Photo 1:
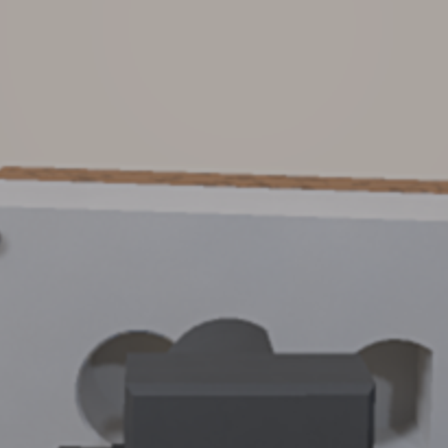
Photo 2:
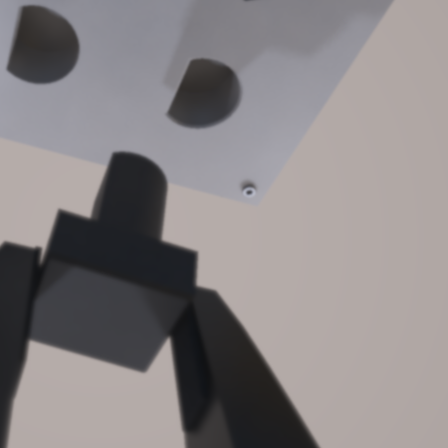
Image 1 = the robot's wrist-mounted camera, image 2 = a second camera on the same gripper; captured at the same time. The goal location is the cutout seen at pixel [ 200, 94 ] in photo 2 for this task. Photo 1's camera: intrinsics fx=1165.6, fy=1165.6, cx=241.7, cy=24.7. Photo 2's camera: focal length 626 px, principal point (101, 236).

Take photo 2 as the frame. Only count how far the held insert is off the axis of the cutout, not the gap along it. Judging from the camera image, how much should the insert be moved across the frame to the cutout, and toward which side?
18.8 mm toward the right
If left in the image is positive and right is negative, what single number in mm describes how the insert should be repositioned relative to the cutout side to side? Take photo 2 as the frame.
-18.8 mm
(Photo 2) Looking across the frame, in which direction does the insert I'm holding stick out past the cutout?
To the left.
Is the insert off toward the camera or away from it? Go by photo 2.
away
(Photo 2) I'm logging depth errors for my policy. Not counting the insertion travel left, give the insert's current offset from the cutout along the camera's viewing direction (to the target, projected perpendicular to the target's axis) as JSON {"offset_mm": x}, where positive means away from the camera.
{"offset_mm": 5.8}
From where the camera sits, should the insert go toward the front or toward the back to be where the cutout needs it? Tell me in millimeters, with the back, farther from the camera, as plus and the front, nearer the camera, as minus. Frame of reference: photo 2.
-5.8 mm
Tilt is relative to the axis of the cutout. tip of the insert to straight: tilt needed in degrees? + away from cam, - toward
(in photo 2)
-2°
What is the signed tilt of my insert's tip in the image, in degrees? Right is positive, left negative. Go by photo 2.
5°
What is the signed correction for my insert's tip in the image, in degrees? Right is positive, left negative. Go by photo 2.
-5°
